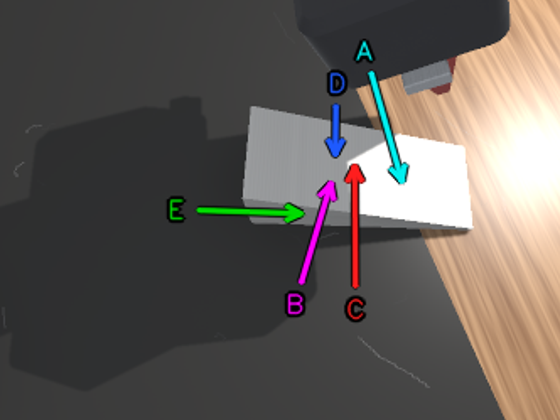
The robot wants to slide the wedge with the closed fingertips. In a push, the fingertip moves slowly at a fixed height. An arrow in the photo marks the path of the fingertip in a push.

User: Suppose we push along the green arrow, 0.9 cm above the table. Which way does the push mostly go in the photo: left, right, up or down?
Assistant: right

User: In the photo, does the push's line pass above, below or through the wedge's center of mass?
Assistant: Below it

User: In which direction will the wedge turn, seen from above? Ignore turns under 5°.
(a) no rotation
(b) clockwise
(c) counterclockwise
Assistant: c
